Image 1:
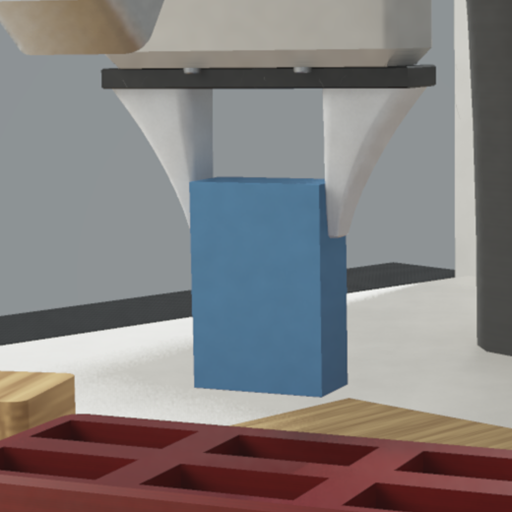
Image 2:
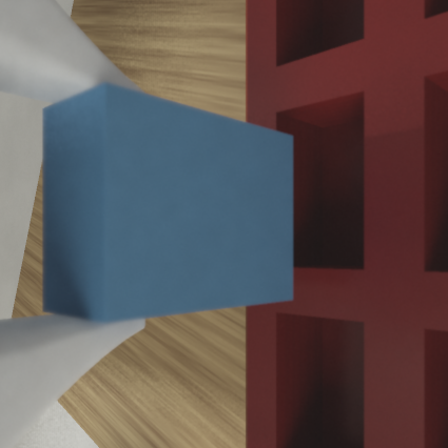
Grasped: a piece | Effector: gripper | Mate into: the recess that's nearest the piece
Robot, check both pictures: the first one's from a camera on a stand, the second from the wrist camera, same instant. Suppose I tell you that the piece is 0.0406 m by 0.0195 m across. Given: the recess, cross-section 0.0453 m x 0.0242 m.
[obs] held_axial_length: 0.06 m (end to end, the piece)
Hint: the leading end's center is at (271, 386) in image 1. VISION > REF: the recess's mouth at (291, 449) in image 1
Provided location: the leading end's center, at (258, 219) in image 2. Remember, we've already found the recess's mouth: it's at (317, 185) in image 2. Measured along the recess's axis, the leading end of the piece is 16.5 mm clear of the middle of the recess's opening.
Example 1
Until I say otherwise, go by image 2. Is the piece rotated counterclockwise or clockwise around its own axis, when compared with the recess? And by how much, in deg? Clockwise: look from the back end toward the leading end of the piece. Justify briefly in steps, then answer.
Across its leading end, its midline runs from (258, 296) to (258, 142)
Matched to the recess, that would run from (258, 296) to (258, 142)
So it's rolled about 0°
Answer: 0°
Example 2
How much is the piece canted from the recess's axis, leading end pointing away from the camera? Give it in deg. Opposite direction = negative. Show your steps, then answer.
If it were straight, the piece would be seen about 33° from end-on
It's seen about 33° from end-on
Its back end leans 33 - 33 = 0°
Answer: 0
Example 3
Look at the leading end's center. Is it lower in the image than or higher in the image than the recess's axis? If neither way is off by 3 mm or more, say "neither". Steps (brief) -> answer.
Leading end at (258, 219), recess at (317, 185)
Gap along the axis ≈ 16.5 mm
Pushed straight in, it lands at (291, 222)
Its miss has a component of 39.6 px down in the image
Scale that way ≈ 3.63 px/mm
Offset = 39.6 / 3.63 = 10.9 mm
Answer: lower
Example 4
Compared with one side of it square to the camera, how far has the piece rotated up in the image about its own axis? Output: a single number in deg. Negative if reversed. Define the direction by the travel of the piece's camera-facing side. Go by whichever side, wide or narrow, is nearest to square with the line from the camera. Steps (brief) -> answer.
Across its leading end, its midline runs from (258, 296) to (258, 142)
Square to the camera, that would run from (250, 295) to (265, 141)
So it's rolled about 6° up in the image
Answer: 6
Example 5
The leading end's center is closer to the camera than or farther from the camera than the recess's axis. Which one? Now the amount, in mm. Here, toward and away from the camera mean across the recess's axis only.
farther, 5.6 mm
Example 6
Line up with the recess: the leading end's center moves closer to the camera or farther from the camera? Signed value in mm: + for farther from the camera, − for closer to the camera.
-5.6
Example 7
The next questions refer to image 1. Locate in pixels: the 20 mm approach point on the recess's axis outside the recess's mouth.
(290, 381)
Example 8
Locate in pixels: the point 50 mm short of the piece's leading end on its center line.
(268, 216)
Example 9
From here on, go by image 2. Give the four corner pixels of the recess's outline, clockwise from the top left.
(276, 112), (364, 90), (364, 269), (276, 267)
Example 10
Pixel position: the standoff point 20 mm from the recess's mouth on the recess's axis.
(277, 178)
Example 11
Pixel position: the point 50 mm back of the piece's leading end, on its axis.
(113, 209)
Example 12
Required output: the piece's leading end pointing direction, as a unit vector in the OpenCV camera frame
[0.78, 0.00, 0.63]
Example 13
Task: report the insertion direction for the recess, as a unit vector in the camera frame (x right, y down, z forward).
[0.78, 0.00, 0.63]
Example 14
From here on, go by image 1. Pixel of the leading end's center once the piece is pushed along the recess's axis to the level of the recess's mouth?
(272, 441)
